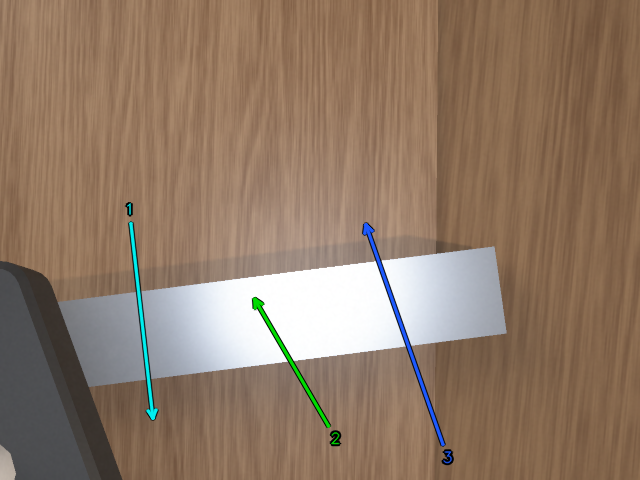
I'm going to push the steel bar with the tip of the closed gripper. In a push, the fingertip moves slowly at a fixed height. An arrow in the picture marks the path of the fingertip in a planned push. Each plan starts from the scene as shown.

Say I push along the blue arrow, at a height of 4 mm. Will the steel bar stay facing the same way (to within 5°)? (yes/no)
no

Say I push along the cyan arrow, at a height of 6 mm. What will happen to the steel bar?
It slides, and turns counterclockwise by about 35° (seen from above).
